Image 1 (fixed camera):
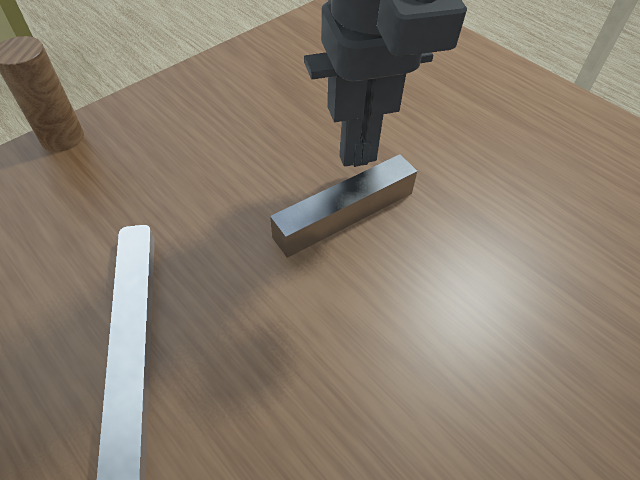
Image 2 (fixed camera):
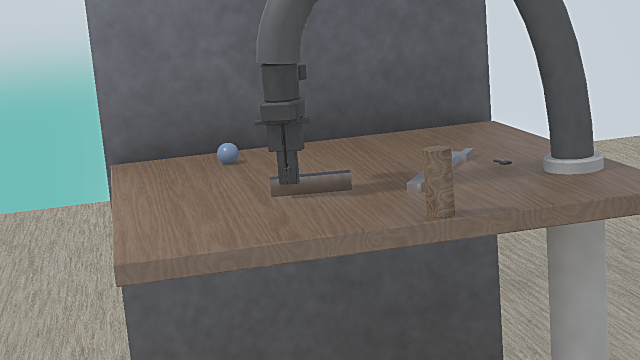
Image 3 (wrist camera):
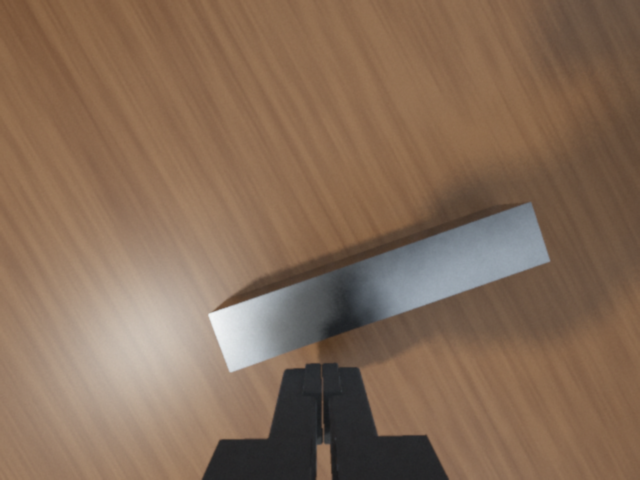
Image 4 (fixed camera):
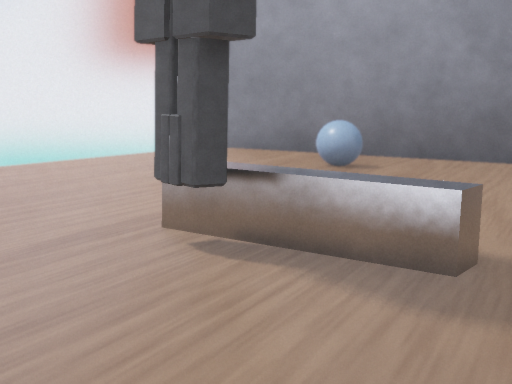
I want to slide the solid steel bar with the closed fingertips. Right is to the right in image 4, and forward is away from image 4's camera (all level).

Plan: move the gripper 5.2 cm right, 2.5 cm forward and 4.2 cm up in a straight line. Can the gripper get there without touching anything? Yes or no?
Yes
